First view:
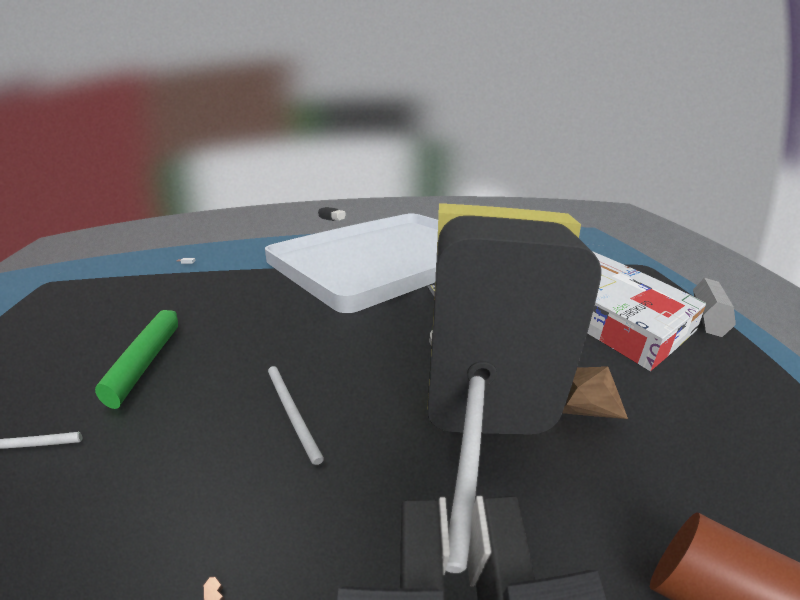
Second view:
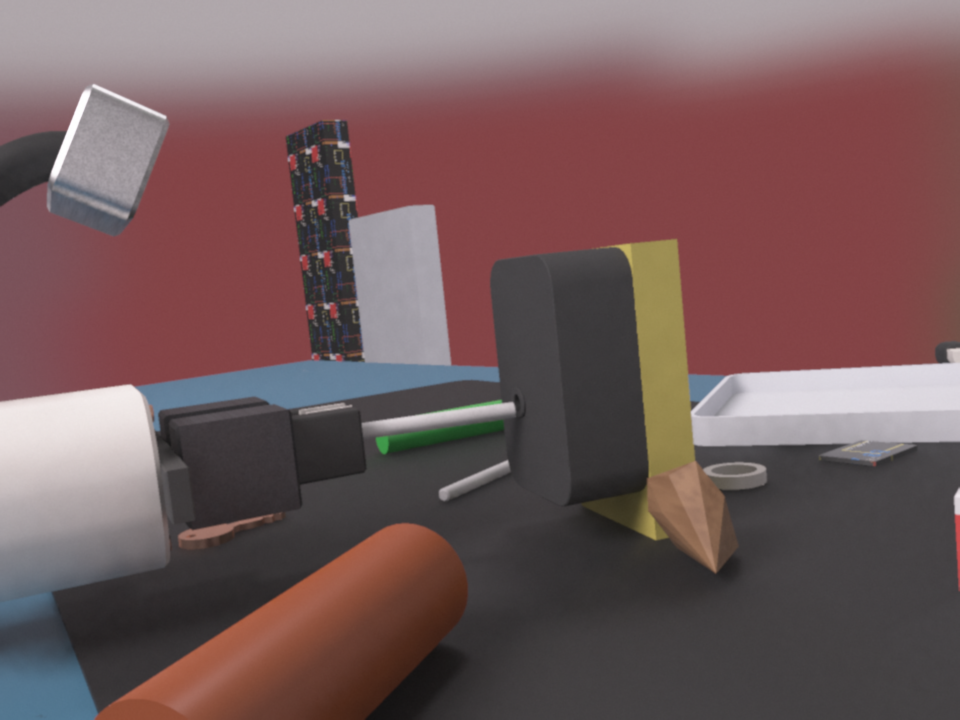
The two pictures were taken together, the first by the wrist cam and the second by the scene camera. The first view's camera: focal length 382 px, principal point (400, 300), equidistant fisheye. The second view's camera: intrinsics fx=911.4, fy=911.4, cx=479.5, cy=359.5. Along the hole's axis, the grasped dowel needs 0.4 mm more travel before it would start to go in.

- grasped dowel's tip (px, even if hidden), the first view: (477, 381)
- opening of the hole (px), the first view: (482, 375)
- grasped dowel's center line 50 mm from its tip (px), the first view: (464, 501)
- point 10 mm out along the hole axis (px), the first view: (484, 393)
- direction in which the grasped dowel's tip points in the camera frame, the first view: [0.22, -0.44, 0.87]
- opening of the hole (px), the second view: (517, 402)
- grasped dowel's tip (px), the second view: (515, 409)
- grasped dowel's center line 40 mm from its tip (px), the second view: (397, 426)
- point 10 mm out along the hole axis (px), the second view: (489, 407)
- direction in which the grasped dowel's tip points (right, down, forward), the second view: [0.97, -0.12, 0.22]
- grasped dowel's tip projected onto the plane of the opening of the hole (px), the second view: (516, 409)
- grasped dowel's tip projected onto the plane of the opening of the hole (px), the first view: (477, 380)
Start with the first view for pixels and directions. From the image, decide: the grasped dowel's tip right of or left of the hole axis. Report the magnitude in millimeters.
left, 2 mm
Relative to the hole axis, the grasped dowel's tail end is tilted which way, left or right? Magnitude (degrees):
left, 6 deg
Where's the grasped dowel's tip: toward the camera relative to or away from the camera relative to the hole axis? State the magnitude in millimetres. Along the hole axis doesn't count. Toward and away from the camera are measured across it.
away, 2 mm
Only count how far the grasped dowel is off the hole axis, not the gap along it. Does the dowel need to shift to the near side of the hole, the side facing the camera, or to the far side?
near
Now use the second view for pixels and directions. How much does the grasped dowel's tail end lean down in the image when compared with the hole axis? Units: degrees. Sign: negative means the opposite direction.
-1
